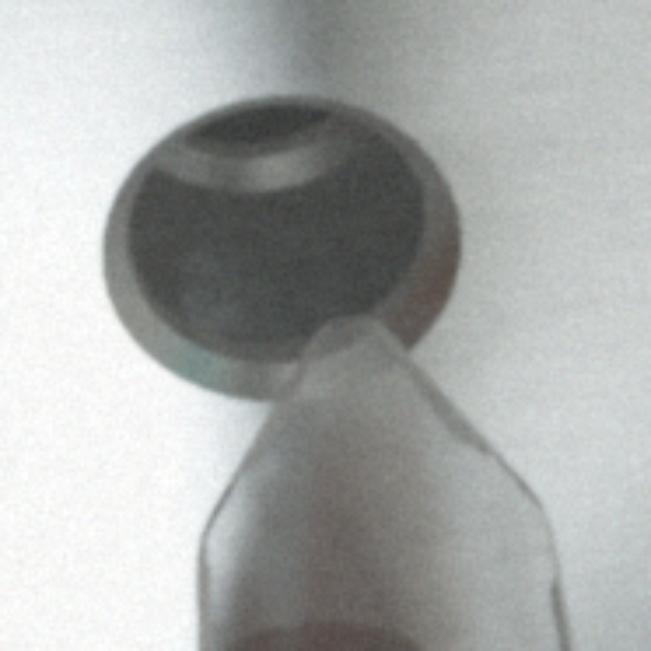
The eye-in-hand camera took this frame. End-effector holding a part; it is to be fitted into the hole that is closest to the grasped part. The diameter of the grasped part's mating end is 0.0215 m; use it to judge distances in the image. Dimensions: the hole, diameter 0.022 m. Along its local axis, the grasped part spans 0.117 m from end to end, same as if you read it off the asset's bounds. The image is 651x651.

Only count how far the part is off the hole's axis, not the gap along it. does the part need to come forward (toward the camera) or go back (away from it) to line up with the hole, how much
back, 1.3 mm
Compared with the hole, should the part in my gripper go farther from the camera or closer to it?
It should go farther from the camera.
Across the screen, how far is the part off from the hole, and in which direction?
3.8 mm to the right
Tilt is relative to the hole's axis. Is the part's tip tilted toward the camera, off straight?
Yes.
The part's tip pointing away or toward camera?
toward
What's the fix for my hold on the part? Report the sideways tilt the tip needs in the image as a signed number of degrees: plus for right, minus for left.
-3°
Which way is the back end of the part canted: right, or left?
It's canted left.
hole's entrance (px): (281, 253)
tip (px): (352, 347)
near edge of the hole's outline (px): (258, 122)
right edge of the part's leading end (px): (392, 342)
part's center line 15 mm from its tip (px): (369, 512)
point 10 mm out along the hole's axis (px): (293, 335)
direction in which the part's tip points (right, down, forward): [0.01, -0.48, 0.88]
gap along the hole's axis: 14.0 mm
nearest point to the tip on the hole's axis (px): (298, 371)
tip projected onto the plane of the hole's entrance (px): (331, 230)
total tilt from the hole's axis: 6°
